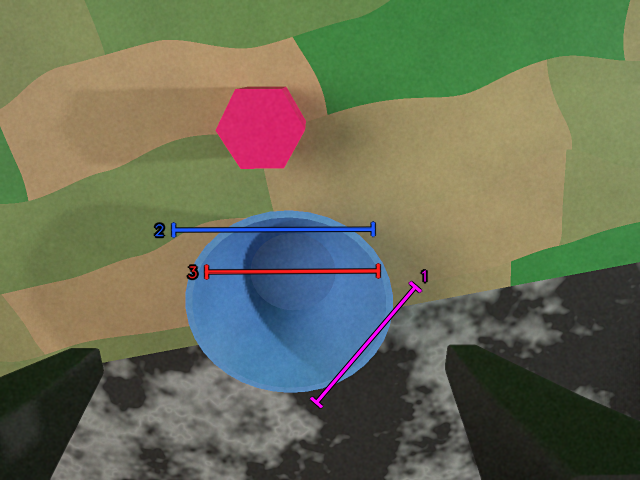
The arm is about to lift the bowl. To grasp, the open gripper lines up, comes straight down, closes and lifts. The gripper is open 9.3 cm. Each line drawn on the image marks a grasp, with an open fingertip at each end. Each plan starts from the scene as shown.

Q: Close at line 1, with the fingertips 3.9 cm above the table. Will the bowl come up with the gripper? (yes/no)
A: no

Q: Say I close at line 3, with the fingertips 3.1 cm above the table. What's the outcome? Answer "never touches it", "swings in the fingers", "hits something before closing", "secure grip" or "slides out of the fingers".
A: hits something before closing
